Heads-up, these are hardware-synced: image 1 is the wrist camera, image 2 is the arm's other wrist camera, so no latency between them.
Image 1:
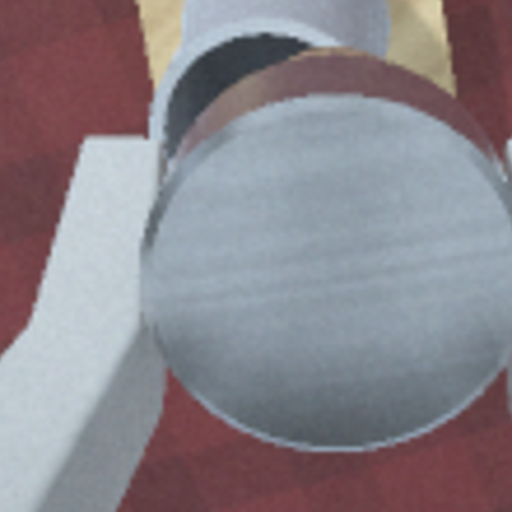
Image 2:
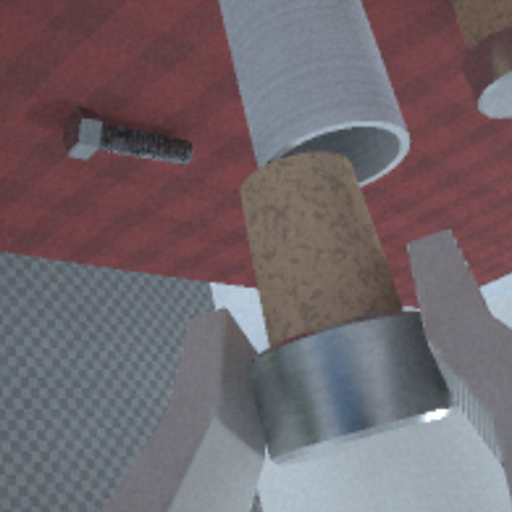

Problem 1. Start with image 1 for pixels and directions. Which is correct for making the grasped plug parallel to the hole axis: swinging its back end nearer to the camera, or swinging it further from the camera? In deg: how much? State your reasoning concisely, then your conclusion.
Tip at (335, 132)
30 mm back along its center line: (335, 221)
If it were straight, that would be at (335, 226)
The difference has a component of 5.5 px nearer to the camera
At about 10.31 px/mm, that's 5.5 / 10.31 = 0.5 mm
Its back end leans asin(0.5 / 30) = 1° that way, so its tip points further from the camera
Answer: 1 degree further
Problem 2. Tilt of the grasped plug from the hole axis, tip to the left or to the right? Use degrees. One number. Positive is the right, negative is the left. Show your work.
Tip at (335, 132)
30 mm back along its center line: (335, 221)
If it were straight, that would be at (335, 226)
The difference has a component of 0.3 px to the left
At about 11.22 px/mm, that's 0.3 / 11.22 = 0.0 mm
Its back end leans asin(0.0 / 30) = 0° that way
Answer: 0
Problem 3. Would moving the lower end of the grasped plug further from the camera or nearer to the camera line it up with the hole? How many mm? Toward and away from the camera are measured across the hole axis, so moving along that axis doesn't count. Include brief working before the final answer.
Image 1: tip at (335, 132), hole at (266, 133)
Image 2: tip at (296, 180), hole at (336, 162)
Let g be the gap along the axis, d the offset away from image 1's camera, and s the offset to the right in image 1
s ≈ 7.7 mm
In image 1 it looks -1.4 mm out along the axis: 0.29 g + 0.95 d - 0.09 s = -1.4
In image 2 it looks 0.9 mm out along the axis: 0.9 g - 0.43 d + 0.03 s = 0.9
Solving: g = 0.3 mm, d = -0.8 mm
Answer: 0.8 mm further
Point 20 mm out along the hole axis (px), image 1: (256, 190)
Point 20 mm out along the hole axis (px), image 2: (368, 270)
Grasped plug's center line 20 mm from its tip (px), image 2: (325, 288)
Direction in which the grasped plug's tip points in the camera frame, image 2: [-0.26, -0.90, 0.35]
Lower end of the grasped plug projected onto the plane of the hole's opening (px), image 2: (295, 178)
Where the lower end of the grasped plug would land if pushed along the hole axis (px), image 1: (335, 132)
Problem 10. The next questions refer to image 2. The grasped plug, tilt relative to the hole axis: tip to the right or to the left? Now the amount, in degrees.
0 degrees
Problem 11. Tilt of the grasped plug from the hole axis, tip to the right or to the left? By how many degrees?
0 degrees
